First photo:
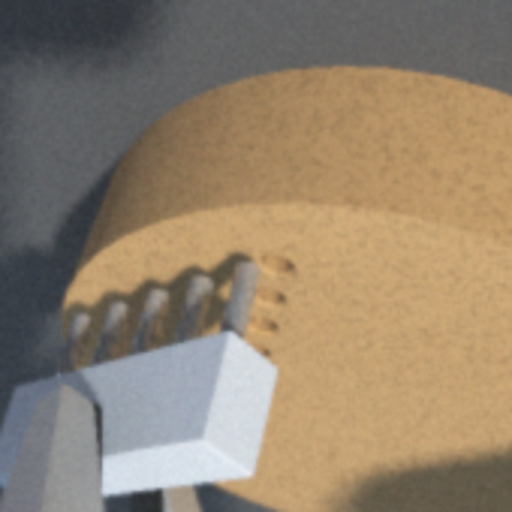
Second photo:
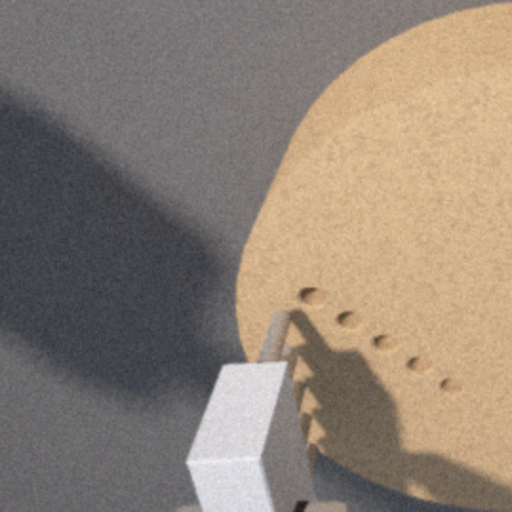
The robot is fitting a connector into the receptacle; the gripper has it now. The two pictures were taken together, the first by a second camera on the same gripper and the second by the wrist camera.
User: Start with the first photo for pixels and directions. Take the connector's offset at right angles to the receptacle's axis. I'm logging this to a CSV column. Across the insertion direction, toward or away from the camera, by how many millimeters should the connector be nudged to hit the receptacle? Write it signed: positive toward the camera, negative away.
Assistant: -6.0

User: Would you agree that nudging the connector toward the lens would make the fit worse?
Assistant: Yes

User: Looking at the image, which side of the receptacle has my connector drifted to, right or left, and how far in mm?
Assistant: Left, 14.9 mm

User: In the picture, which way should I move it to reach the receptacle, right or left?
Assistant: right

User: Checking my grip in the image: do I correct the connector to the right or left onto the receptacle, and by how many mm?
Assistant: Right, 14.9 mm

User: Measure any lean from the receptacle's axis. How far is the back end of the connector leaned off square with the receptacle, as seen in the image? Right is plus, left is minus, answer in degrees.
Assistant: 2°

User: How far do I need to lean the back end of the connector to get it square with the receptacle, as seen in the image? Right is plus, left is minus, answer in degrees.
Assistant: -2°

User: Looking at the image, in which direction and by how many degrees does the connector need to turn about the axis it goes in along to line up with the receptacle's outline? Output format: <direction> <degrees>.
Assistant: counterclockwise 44

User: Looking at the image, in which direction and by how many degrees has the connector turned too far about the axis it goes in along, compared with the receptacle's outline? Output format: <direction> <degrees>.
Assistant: clockwise 44

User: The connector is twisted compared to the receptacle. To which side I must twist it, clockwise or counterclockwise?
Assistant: Counterclockwise
